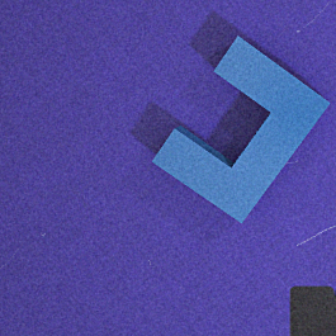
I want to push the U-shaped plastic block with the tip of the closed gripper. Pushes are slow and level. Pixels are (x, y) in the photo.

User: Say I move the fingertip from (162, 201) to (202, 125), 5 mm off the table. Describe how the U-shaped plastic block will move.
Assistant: It slides, and turns clockwise by about 30° (seen from above).
